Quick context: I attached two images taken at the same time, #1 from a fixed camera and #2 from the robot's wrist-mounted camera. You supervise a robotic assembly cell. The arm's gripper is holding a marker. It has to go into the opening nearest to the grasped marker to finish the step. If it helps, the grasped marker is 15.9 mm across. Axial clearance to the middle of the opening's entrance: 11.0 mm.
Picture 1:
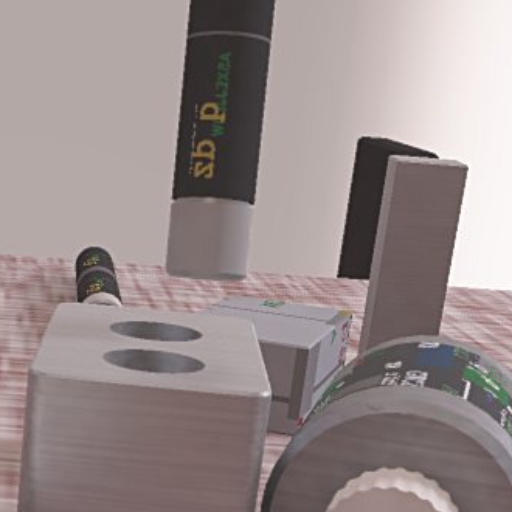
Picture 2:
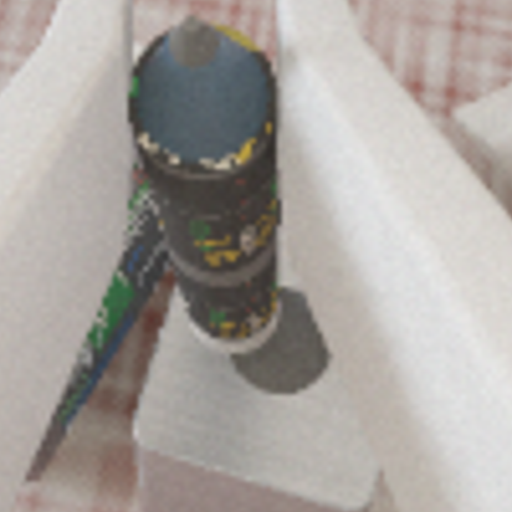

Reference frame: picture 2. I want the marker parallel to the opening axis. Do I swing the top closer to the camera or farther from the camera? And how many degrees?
11 deg farther
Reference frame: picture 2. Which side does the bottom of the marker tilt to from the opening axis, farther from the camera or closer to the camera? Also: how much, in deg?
11 deg farther
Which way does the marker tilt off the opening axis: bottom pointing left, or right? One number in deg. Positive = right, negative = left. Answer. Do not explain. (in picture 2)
+1
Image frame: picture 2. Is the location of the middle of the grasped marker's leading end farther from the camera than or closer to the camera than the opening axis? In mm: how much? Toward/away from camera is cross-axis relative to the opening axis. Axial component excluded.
1.2 mm farther
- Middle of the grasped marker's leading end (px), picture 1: (205, 278)
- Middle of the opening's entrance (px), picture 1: (155, 331)
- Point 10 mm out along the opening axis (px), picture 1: (161, 280)
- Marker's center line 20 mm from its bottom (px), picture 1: (215, 172)
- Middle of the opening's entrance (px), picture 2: (280, 339)
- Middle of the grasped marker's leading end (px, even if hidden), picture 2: (233, 304)
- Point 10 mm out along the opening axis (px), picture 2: (282, 318)
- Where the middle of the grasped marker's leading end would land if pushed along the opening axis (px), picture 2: (232, 328)
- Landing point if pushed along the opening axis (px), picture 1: (198, 334)
